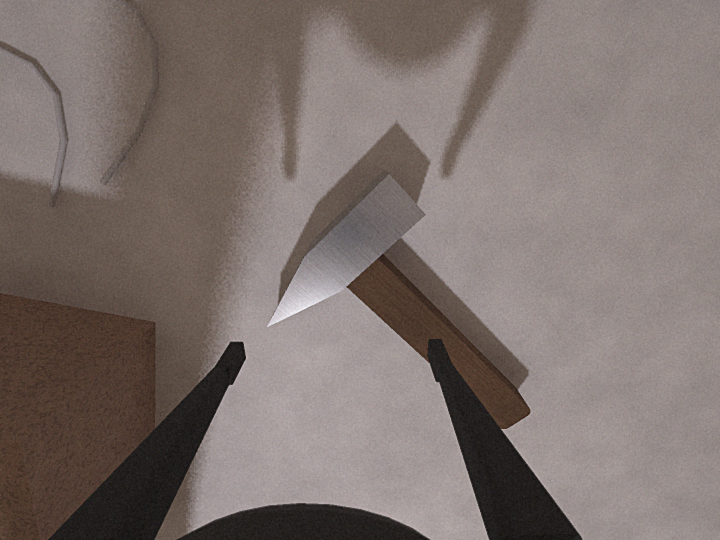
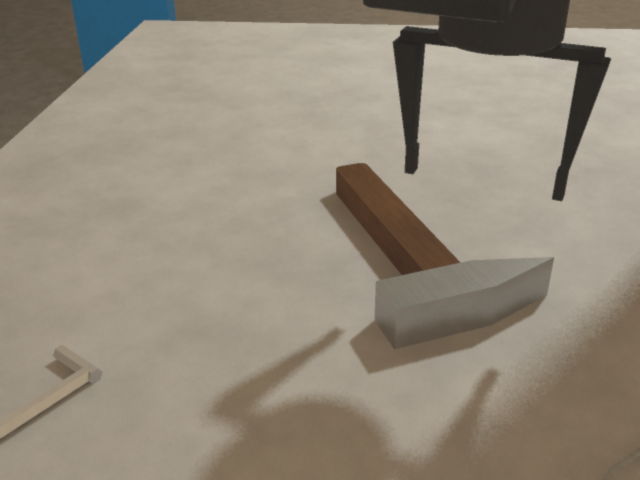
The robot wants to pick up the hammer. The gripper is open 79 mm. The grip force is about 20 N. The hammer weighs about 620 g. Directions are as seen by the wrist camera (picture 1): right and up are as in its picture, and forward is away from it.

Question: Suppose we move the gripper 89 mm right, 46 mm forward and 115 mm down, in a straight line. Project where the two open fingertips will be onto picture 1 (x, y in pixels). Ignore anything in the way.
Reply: [428, 531] and [565, 528]

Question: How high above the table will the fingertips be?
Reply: 79 mm

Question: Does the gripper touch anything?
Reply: No
